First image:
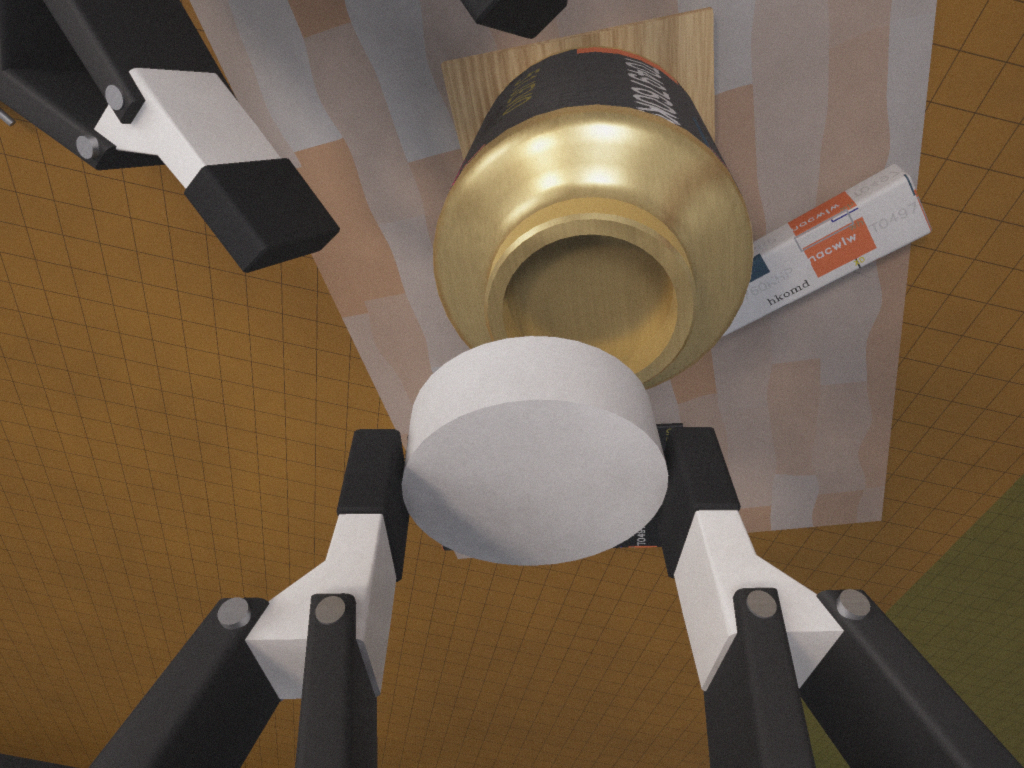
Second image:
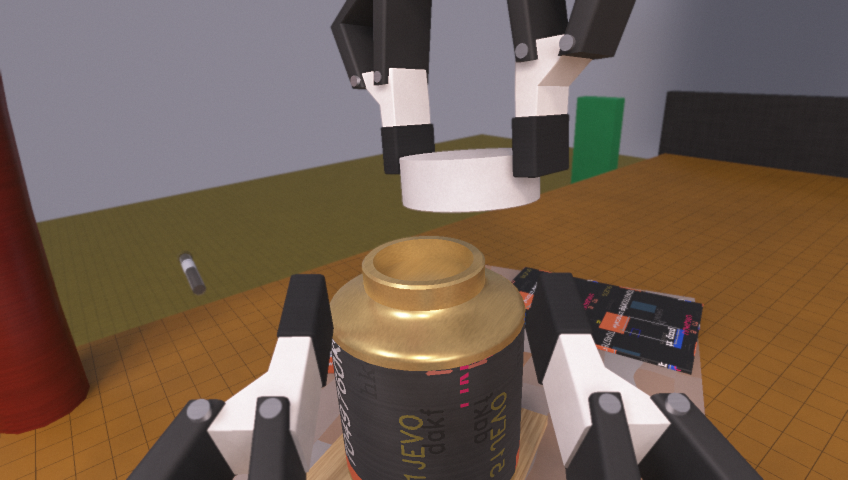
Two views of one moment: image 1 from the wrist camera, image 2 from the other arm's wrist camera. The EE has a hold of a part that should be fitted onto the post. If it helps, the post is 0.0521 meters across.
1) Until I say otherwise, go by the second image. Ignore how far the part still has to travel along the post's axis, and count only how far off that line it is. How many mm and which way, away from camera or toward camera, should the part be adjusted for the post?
6.2 mm toward the camera.
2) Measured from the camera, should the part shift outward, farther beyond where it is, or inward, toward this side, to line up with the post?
Inward
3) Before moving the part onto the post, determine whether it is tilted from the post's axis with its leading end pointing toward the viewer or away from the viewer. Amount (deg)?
toward, 9°
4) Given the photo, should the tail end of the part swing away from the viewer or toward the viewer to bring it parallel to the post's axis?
toward
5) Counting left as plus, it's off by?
-20.4 mm
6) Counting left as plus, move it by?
20.4 mm
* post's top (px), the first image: (588, 315)
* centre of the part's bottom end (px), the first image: (531, 429)
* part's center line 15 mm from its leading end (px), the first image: (534, 479)
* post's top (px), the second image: (423, 257)
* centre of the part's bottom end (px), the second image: (470, 199)
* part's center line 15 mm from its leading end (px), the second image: (468, 163)
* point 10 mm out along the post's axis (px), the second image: (422, 236)
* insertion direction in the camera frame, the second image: [0.05, 0.93, 0.37]
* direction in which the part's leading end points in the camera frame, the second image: [0.07, 0.97, 0.23]
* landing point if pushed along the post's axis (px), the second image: (470, 250)
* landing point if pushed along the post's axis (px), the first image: (537, 371)
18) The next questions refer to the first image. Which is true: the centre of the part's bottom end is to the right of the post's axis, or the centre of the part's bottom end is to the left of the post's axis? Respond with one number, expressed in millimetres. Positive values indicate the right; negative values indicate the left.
-12.0
